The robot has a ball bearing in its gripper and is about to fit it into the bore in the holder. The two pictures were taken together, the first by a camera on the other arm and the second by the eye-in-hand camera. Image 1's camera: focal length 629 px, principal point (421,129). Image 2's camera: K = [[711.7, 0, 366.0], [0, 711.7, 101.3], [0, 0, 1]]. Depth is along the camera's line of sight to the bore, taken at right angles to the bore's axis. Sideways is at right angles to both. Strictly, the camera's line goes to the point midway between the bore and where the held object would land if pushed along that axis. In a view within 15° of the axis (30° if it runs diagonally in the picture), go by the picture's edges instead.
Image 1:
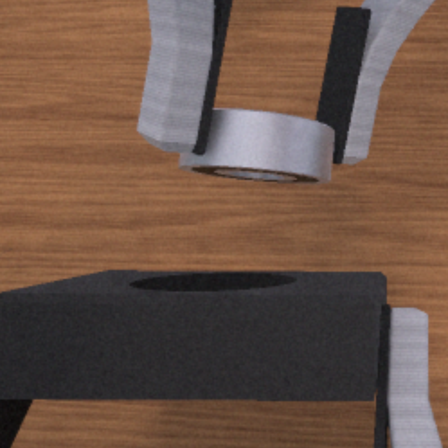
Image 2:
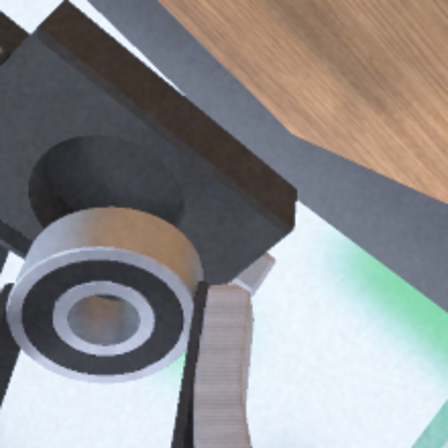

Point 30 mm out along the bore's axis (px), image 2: (54,310)
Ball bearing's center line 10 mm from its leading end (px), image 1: (262,126)
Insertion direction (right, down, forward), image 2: [-0.04, -0.46, 0.89]
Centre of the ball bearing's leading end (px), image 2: (116,276)
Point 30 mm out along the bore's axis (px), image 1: (222,124)
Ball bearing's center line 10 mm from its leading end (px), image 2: (104,318)
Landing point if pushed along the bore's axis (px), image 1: (252,278)
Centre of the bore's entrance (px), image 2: (107,200)
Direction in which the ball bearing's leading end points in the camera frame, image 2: [-0.13, -0.47, 0.88]
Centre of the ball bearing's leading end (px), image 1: (256,175)
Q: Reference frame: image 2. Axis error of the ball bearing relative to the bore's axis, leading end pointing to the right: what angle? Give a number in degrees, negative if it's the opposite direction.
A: -5
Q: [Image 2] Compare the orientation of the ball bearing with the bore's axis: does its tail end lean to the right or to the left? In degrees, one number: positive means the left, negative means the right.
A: -5
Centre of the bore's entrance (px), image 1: (215,280)
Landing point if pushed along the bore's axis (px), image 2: (143,207)
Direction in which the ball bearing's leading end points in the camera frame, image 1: [-0.07, 0.98, -0.18]
